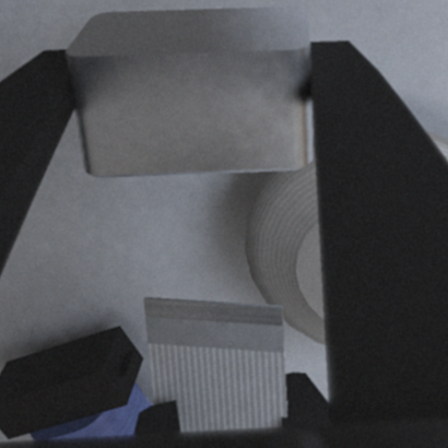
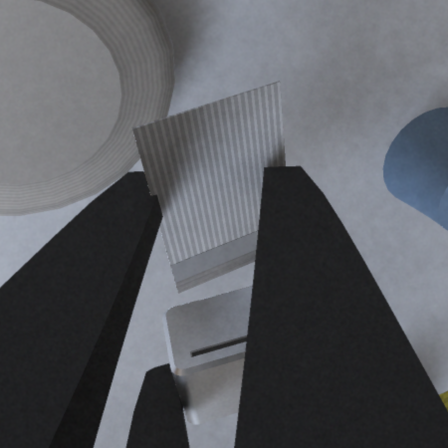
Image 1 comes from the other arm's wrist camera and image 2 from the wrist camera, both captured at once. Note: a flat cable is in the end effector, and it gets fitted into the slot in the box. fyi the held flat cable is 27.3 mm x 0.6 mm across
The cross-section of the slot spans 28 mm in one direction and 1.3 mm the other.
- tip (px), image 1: [212, 302]
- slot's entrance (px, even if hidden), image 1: [204, 163]
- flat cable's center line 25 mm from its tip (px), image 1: [219, 411]
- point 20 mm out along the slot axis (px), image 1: [212, 254]
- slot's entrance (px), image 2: [246, 338]
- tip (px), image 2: [236, 268]
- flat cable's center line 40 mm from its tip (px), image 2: [214, 136]
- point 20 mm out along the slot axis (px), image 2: [236, 286]
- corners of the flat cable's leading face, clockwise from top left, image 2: [179, 290], [288, 245], [289, 247], [180, 292]
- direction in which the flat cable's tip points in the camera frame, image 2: [-0.02, 0.70, 0.72]
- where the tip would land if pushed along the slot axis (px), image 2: [250, 346]
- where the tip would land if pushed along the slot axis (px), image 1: [200, 171]
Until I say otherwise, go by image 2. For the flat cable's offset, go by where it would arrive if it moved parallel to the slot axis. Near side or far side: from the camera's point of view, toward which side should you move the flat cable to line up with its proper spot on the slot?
Far side
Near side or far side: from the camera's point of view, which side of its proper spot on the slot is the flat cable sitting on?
Near side
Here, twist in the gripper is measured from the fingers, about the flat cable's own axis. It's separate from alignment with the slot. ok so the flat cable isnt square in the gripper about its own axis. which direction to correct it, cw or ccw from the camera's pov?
cw
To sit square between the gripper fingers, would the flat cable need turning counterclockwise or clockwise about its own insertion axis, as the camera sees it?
Clockwise
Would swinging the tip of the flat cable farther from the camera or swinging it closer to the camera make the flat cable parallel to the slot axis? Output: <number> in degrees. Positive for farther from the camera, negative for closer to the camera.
-6
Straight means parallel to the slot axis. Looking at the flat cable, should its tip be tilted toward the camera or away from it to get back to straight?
toward
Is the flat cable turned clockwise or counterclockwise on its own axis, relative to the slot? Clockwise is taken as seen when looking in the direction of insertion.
counterclockwise
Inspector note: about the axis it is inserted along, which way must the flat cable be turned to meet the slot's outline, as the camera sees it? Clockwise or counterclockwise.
clockwise
